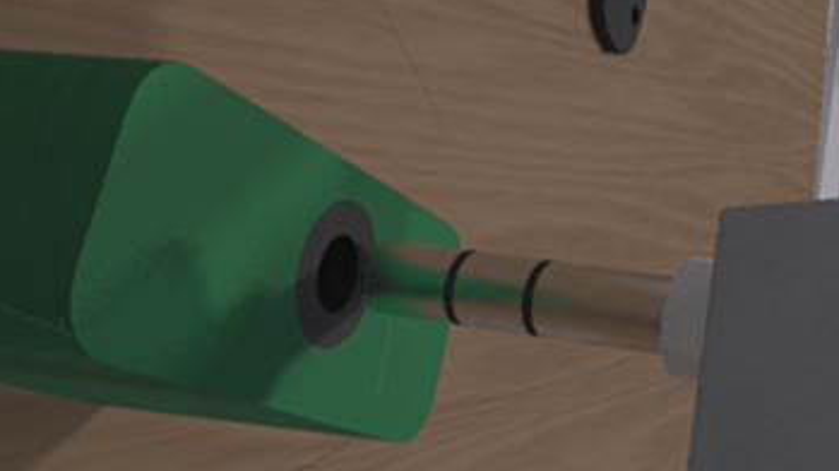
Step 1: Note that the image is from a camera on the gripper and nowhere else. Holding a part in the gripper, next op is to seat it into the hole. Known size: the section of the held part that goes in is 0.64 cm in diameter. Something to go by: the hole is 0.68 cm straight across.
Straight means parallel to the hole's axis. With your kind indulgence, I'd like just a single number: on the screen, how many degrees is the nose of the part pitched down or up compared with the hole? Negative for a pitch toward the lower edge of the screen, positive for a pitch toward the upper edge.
+1.8°
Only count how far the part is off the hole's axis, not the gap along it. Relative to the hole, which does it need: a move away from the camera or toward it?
toward
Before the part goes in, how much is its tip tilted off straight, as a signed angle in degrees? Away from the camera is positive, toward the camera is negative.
+6.6°
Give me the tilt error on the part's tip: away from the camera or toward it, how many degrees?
Away from the camera, 6.6°
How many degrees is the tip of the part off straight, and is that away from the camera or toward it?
6.6°, away from the camera
